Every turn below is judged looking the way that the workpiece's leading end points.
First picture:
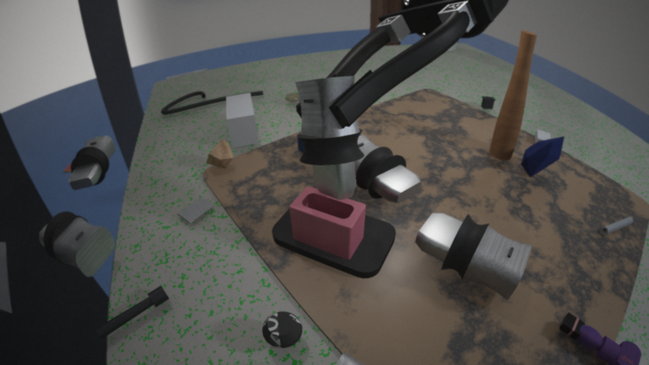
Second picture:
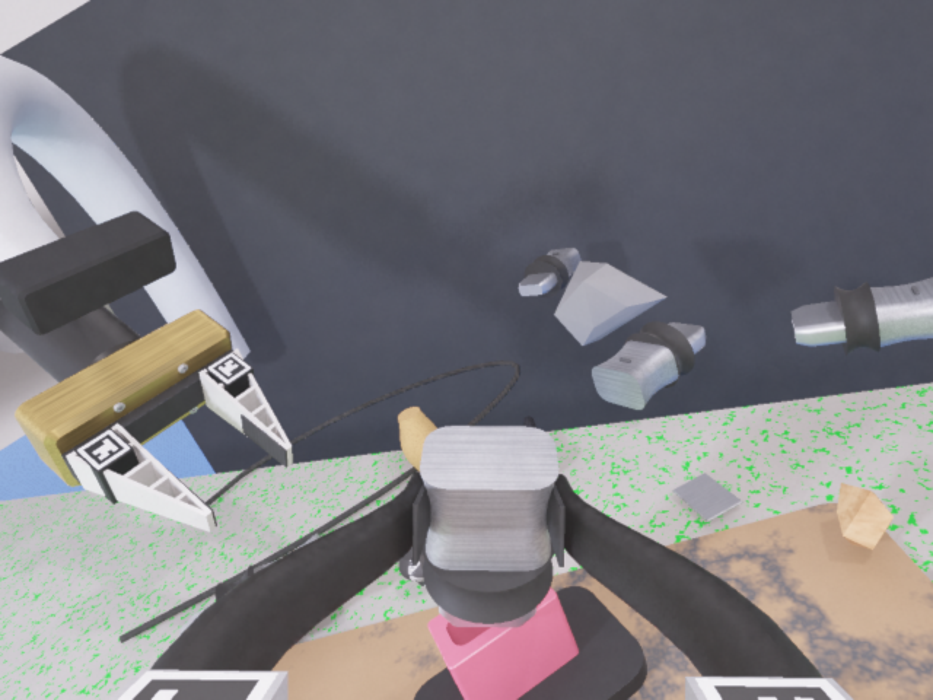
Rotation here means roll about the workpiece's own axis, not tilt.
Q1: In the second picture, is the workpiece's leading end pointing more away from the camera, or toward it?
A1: Away
